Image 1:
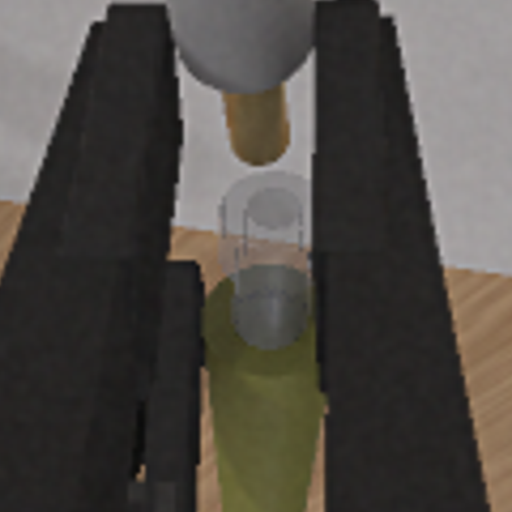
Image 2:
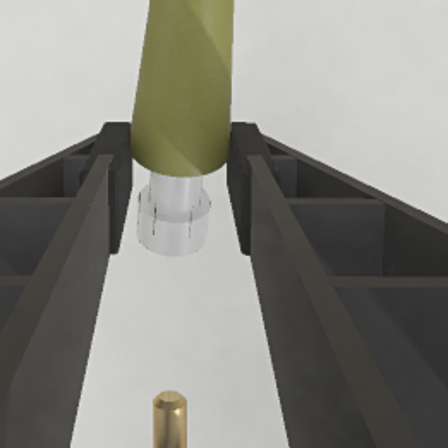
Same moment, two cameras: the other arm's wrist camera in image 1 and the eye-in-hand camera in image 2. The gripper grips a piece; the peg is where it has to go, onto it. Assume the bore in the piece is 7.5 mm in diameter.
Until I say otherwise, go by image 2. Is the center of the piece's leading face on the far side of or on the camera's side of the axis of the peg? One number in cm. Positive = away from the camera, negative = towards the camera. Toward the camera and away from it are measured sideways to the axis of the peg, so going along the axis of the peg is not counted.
0.62
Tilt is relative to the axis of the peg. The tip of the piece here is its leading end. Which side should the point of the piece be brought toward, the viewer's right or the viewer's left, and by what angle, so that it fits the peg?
The viewer's right, 4°
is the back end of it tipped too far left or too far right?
right
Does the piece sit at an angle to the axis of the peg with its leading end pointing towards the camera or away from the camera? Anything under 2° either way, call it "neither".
away
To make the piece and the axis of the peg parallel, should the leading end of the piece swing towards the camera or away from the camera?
towards
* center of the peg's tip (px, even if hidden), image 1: (260, 142)
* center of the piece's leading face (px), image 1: (274, 208)
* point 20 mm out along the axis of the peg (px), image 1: (270, 215)
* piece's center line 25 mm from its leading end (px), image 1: (269, 337)
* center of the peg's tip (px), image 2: (169, 395)
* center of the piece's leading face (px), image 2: (171, 234)
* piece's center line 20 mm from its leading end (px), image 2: (178, 152)
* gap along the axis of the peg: 3.18 cm
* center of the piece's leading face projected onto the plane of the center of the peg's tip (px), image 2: (171, 380)
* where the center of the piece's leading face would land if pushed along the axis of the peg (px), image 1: (259, 93)
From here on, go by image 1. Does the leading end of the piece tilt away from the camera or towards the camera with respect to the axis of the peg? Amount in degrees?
20° away
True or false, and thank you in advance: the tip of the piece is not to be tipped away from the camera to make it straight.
True
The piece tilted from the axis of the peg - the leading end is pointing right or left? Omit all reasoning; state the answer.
right
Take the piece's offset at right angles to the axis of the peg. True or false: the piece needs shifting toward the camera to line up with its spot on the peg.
True
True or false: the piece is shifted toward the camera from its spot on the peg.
False
